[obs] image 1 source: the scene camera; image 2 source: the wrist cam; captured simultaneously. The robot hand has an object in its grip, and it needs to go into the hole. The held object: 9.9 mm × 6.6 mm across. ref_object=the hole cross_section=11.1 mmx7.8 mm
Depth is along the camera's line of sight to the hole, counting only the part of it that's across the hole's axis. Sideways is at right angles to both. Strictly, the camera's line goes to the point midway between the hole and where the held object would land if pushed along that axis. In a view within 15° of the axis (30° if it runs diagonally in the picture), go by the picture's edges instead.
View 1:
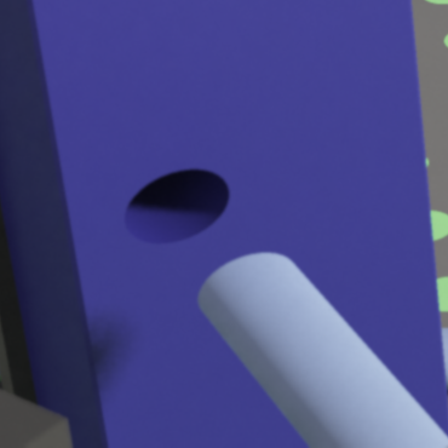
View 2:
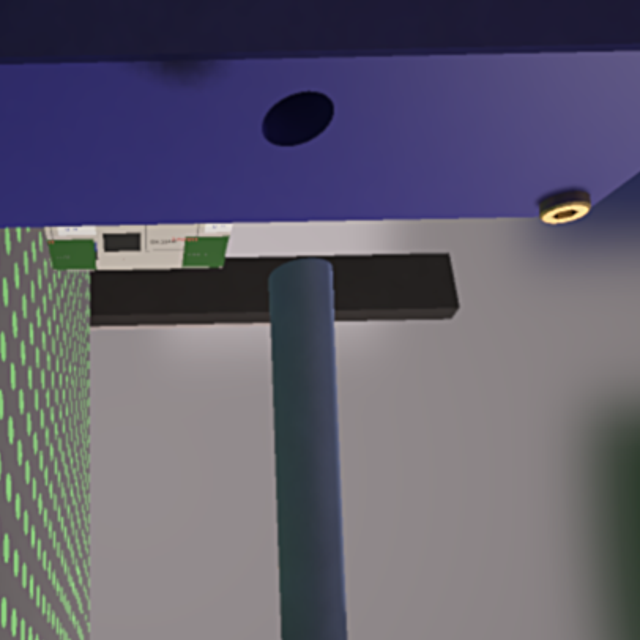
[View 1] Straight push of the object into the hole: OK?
Yes. It's lined up and straight, so slide it straight in.
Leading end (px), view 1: (247, 286)
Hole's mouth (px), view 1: (177, 206)
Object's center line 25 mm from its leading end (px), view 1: (357, 417)
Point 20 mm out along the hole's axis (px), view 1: (253, 296)
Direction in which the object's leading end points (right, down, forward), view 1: [-0.44, -0.39, 0.81]
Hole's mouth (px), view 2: (297, 120)
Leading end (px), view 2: (299, 274)
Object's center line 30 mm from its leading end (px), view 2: (310, 548)
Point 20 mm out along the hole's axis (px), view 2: (304, 295)
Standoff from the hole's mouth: 17.6 mm
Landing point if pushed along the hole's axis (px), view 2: (293, 122)
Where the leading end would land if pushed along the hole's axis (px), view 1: (181, 208)
